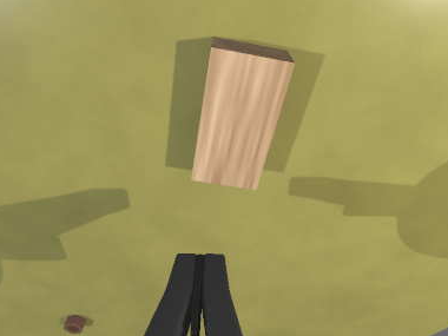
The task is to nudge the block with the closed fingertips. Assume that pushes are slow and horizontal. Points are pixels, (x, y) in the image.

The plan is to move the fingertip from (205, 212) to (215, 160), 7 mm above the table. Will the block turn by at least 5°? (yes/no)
no
